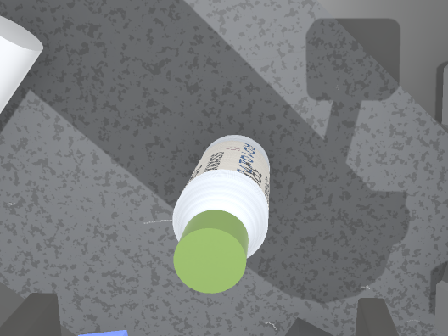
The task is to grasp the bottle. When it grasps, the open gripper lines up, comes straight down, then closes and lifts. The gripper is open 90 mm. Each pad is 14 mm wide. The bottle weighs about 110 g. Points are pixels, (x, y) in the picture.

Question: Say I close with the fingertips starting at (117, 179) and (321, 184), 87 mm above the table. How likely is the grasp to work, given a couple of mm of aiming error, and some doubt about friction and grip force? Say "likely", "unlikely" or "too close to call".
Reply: unlikely
